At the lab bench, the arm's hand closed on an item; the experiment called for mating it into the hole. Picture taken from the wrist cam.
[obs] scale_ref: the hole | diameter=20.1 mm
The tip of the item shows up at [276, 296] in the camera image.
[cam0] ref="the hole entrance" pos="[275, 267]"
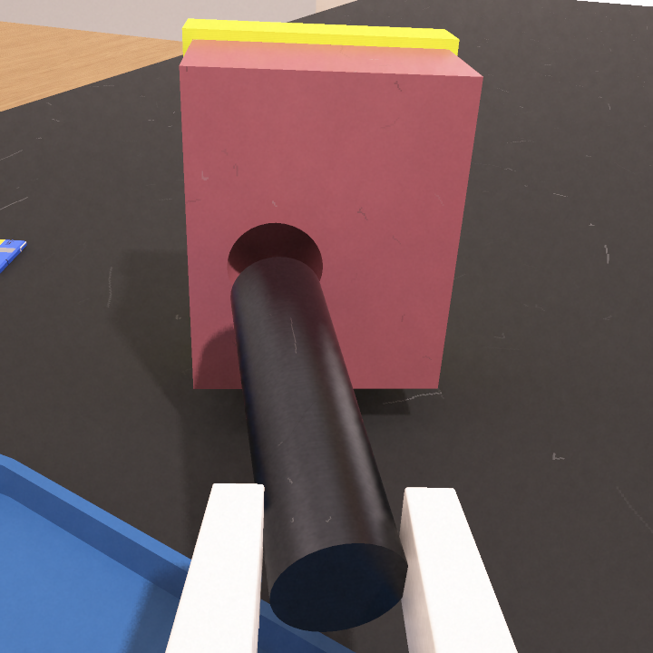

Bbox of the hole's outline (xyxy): [227, 223, 322, 309]
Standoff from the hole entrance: 12.9 mm
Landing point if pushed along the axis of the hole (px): [275, 268]
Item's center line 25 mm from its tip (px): [294, 378]
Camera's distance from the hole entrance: 15.8 cm
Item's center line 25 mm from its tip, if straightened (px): [278, 365]
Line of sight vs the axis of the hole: 25.1 degrees
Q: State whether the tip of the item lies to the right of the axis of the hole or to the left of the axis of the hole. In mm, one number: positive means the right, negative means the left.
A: 0.0
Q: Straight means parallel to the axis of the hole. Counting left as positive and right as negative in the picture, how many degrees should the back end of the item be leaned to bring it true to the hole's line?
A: 5.8°
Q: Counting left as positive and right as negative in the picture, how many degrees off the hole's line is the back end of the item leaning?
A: -5.8°
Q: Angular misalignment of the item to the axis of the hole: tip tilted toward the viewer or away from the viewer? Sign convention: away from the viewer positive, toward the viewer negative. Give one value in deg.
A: -6.6
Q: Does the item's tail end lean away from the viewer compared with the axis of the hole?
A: Yes
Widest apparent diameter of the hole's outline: 95 px
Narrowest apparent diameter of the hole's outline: 86 px
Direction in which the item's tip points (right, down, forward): [-0.17, -0.58, 0.80]
